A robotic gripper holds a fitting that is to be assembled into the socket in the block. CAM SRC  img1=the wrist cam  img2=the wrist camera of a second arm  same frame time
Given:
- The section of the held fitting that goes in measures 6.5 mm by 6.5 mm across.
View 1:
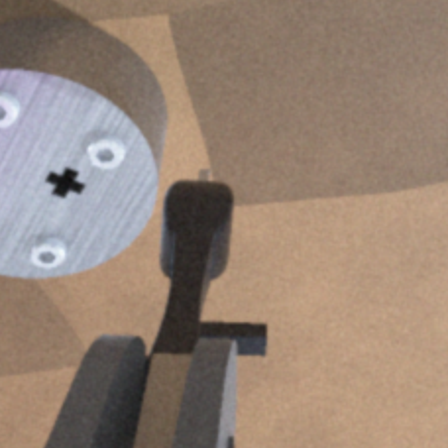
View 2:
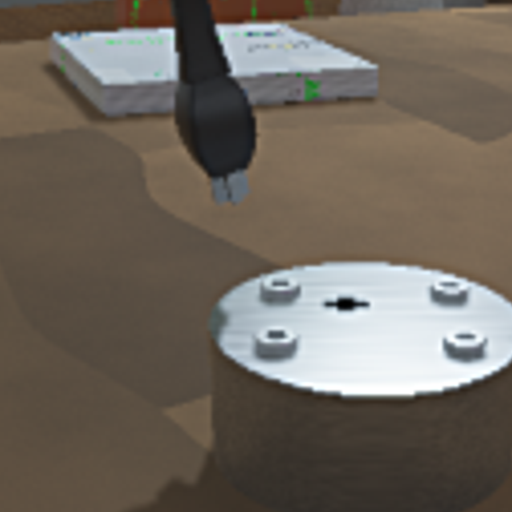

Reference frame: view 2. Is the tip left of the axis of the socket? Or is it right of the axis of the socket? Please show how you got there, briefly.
Tip at x=232, y=197, socket at x=346, y=304
Gap along the axis ≈ 11.7 mm
Pushed straight in, it lands at x=232, y=257
Its miss has a component of 114.0 px left
Scale that way ≈ 5.69 px/mm
Offset = 114.0 / 5.69 = 20.0 mm
Final answer: Left
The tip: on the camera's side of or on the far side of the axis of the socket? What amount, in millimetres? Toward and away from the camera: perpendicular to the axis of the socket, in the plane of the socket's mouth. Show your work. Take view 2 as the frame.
View 2: tip at x=232, y=197, socket at x=346, y=304
View 1: tip at x=203, y=184, socket at x=65, y=182
Let g be the gap along the axis, d the offset away from view 2's camera, and s the offset to the right in view 2
s ≈ -20.0 mm
In view 2 it looks 18.7 mm out along the axis: 0.92 g + 0.4 d + 0.02 s = 18.7
In view 1 it looks 23.2 mm across the axis (right is positive): 0.99 d - 0.11 s = 23.2
Solving: g = 11.5 mm, d = 21.2 mm
Final answer: Far side, 21.2 mm
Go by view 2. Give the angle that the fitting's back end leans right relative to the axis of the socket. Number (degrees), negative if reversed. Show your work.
Tip at x=232, y=197
30 mm back along its center line: x=197, y=43
If it were straight, that would be at x=233, y=34
The difference has a component of 33.7 px left
At about 5.76 px/mm, that's 33.7 / 5.76 = 5.9 mm
Its back end leans asin(5.9 / 30) = 11° that way, so its tip points right
Final answer: -11
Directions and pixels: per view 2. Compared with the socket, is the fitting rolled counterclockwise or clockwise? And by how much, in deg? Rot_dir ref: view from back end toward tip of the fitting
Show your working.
Across its tip, its midline runs from x=215, y=203 to x=248, y=191
Matched to the socket, that would run from x=214, y=200 to x=249, y=194
So it's rolled about 24° counterclockwise
Final answer: Counterclockwise, 24°
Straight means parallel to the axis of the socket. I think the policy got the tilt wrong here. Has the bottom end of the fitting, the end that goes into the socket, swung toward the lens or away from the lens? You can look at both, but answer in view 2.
away
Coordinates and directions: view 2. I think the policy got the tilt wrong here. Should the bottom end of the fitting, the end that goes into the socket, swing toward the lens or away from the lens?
toward
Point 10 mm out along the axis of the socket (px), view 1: x=52, y=217
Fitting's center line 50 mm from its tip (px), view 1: x=170, y=396
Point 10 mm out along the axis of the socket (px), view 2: x=347, y=248
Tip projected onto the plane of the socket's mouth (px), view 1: x=205, y=146
